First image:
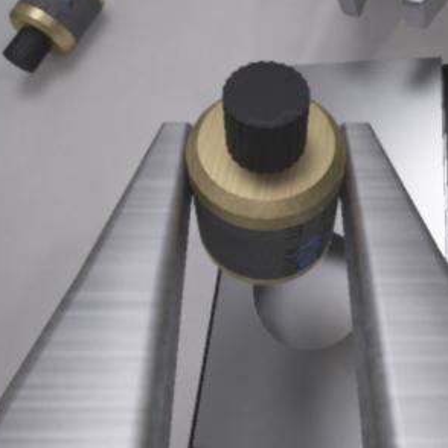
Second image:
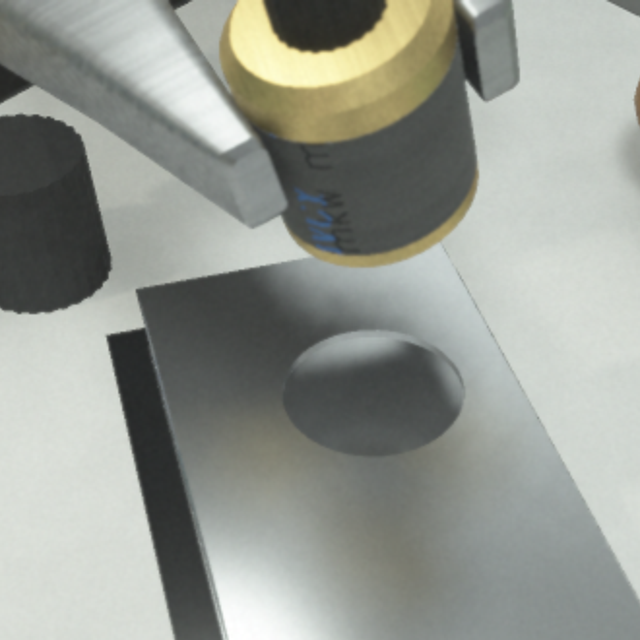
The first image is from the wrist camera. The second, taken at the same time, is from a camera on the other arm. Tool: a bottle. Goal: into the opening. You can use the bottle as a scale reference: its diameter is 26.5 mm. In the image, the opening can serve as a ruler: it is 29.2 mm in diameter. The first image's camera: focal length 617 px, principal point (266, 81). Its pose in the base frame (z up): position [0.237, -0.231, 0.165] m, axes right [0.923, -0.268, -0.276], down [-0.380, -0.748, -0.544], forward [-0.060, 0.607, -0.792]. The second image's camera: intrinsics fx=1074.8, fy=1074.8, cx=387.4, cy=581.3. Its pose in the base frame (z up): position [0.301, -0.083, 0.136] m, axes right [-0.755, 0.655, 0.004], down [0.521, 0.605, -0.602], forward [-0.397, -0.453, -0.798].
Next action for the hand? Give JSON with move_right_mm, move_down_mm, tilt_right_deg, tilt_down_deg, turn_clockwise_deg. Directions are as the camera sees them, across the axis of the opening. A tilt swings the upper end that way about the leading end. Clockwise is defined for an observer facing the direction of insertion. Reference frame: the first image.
{"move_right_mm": 0.5, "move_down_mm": 2.0, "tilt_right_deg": -16, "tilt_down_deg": 7, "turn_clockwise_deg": 0}
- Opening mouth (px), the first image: (308, 285)
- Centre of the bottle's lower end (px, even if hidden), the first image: (266, 224)
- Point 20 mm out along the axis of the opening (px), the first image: (288, 259)
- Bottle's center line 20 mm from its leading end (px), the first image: (266, 168)
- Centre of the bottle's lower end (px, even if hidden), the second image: (381, 197)
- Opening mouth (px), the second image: (373, 390)
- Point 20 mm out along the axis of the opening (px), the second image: (372, 287)
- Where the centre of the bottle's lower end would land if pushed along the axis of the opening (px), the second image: (381, 396)
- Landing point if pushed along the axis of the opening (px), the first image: (306, 277)
